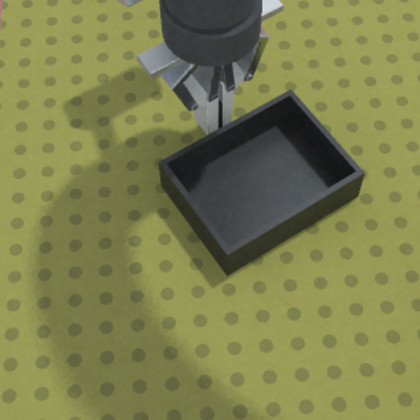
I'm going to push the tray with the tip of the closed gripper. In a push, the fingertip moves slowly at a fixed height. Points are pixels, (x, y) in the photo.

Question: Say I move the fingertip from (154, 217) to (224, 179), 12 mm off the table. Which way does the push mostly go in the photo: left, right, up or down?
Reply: right

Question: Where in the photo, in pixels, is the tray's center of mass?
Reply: (259, 183)

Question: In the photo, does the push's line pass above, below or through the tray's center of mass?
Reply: Above it

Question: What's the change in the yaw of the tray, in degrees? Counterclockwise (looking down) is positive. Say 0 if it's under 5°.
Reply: -6
